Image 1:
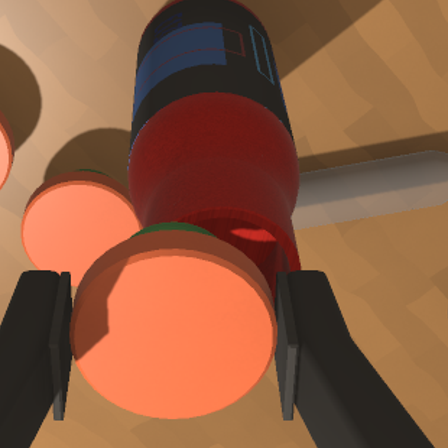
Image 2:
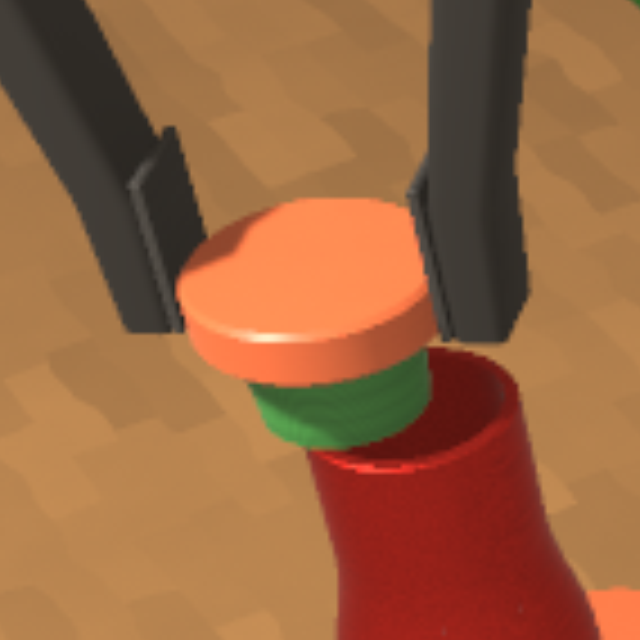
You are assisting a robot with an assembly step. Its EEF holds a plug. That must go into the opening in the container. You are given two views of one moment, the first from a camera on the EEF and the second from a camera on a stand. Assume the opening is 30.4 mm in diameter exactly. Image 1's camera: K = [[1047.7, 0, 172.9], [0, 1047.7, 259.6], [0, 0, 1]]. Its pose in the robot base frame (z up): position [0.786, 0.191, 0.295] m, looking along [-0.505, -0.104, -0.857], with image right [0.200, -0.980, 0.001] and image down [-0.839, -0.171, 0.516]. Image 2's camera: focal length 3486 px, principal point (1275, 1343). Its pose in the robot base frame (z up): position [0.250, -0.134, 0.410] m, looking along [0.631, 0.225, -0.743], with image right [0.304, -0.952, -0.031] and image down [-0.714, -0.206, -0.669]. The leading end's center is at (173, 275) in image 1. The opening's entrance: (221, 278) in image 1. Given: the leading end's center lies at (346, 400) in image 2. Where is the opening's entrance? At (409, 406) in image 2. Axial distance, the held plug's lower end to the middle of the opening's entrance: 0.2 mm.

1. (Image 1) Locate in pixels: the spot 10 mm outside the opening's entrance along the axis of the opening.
(223, 303)
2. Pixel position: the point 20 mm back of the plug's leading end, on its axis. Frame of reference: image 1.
(173, 328)
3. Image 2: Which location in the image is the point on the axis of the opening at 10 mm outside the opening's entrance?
(395, 351)
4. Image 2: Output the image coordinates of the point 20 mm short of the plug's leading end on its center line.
(317, 290)
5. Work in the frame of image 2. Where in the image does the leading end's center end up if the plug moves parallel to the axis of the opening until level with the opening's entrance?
(346, 401)
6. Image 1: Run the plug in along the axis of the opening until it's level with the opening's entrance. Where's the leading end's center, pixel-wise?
(173, 275)
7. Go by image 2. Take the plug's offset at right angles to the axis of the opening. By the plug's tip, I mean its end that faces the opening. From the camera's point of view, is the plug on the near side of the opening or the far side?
The far side.
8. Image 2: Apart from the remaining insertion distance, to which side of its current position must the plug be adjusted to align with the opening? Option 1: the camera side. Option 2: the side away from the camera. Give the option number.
1
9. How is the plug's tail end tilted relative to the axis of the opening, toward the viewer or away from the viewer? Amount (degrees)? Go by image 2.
toward, 0.1°
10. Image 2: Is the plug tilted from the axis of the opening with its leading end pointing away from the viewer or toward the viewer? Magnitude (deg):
away, 0.1°
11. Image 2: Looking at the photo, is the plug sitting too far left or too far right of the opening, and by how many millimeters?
Too far left, 9 mm
